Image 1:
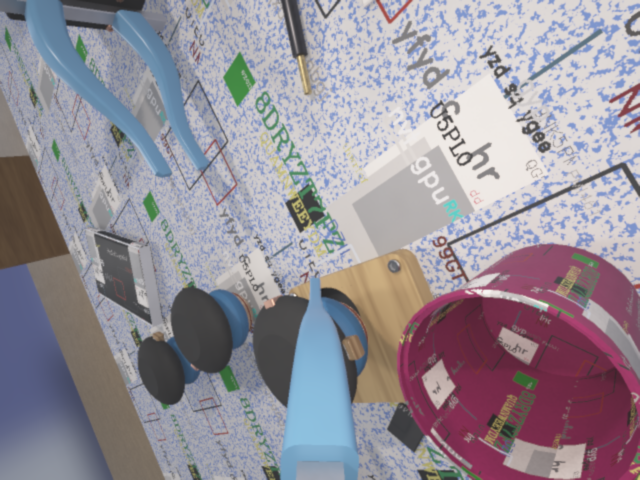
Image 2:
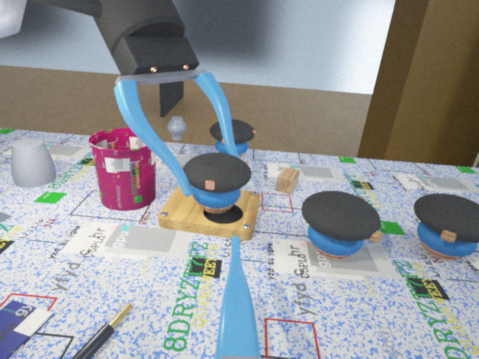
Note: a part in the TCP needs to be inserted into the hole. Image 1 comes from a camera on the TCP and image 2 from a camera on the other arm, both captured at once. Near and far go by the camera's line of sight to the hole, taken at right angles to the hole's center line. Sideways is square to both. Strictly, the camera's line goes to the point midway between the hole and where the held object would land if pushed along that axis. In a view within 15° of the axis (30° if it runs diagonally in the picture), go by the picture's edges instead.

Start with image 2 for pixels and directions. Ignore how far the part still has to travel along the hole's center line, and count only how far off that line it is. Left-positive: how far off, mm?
6.9 mm
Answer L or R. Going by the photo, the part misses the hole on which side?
L
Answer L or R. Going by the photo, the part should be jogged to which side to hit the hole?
R
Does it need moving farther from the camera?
No.
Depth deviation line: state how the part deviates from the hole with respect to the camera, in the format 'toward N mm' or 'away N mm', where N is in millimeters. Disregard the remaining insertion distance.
away 6.4 mm
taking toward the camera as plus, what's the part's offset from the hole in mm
-6.4 mm
